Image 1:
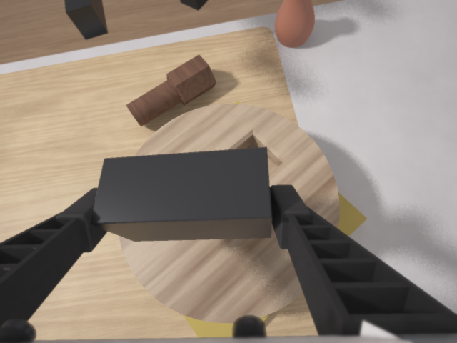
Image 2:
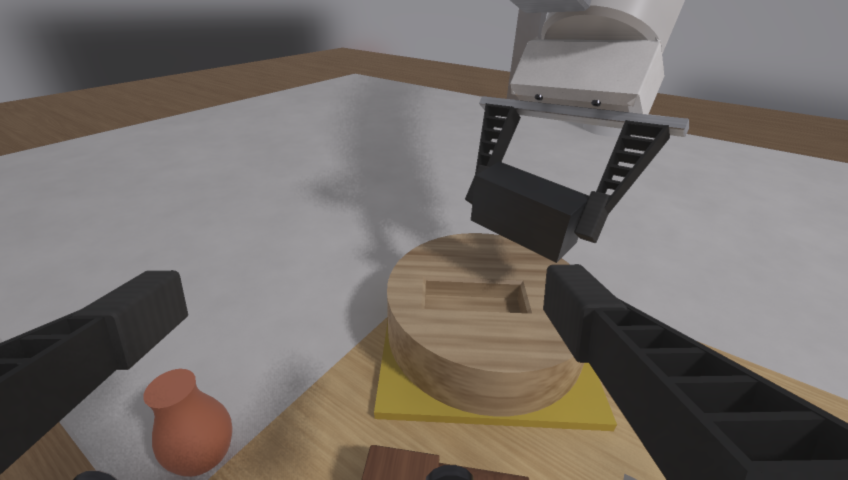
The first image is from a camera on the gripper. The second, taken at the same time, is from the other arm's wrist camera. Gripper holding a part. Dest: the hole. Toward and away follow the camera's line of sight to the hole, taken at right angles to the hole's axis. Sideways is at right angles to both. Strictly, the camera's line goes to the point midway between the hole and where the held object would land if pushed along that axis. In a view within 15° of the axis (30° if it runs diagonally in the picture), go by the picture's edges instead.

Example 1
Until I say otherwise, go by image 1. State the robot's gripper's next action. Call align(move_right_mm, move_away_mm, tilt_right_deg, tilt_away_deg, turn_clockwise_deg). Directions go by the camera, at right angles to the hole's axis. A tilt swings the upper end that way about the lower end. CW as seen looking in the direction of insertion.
align(20.5, 22.3, 1, -5, -40)
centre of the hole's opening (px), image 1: (230, 178)
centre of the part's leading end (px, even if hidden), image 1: (201, 211)
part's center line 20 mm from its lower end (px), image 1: (189, 197)
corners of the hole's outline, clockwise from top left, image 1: (177, 195), (252, 132), (283, 161), (205, 229)
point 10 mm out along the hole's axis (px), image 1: (228, 172)
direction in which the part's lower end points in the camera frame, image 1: [0.14, 0.41, 0.90]
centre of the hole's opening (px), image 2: (474, 294)
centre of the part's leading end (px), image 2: (521, 231)
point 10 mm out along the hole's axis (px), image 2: (476, 281)
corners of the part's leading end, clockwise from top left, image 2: (471, 220), (492, 205), (575, 243), (556, 263)
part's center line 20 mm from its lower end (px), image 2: (527, 204)
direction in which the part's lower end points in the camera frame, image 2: [-0.01, 0.78, 0.62]
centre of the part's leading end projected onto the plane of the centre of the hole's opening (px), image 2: (512, 280)
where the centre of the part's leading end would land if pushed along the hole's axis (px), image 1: (213, 225)
